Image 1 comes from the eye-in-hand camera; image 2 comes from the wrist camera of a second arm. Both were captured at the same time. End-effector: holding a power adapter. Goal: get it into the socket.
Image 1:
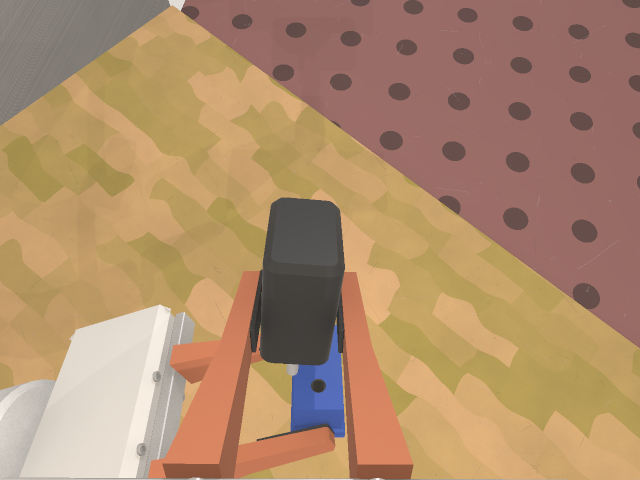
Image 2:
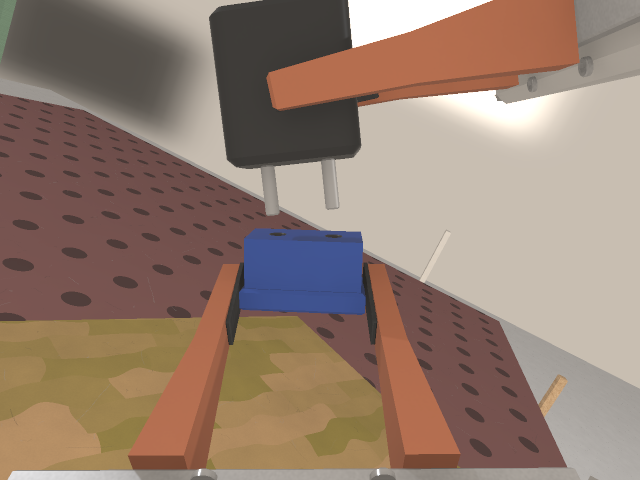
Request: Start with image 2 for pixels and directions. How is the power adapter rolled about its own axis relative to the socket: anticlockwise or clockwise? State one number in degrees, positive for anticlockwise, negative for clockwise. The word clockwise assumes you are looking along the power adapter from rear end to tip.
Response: -1

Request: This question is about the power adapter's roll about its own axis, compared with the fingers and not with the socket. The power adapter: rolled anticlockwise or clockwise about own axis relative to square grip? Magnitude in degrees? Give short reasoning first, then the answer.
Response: Across its tip, its midline runs from (266, 215) to (339, 208)
Square in the fingers, that would run from (266, 215) to (339, 208)
So it's rolled about 0°
Answer: 0 degrees

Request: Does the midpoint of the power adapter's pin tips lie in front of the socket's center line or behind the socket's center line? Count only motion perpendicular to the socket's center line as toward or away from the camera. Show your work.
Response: Image 2: tip at (302, 212), socket at (305, 235)
Image 1: tip at (293, 351), socket at (318, 364)
Let g be the gap along the axis, d the offset away from image 2's camera, and s the offset to the right in image 2
s ≈ -1.1 mm
In image 2 it looks 7.2 mm out along the axis: 0.98 g + 0.2 d = 7.2
In image 1 it looks -10.1 mm across the axis (right is positive): 0.99 d + 0.13 s = -10.1
Solving: g = 9.4 mm, d = -10.1 mm
Answer: In front

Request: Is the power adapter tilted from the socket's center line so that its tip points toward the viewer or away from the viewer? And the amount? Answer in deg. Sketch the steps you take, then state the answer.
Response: If it were straight, the power adapter would be seen about 82° from end-on
It's seen about 87° from end-on
Its rear end leans 87 - 82 = 5° away from the viewer, so its tip points toward the viewer
Answer: Toward, 5 degrees

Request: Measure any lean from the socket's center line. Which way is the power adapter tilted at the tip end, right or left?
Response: Right

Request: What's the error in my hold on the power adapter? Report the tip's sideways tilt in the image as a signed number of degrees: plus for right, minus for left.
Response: 7°
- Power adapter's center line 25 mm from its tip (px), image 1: (297, 306)
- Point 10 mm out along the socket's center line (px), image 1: (318, 351)
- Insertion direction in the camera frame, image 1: [-0.02, 0.71, 0.70]
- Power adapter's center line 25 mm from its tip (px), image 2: (294, 131)
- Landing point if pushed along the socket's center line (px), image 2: (302, 241)
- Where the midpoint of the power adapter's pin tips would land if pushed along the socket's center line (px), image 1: (293, 363)

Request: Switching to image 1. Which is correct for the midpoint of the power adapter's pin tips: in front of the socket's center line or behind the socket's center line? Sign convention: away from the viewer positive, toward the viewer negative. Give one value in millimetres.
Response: 0.3
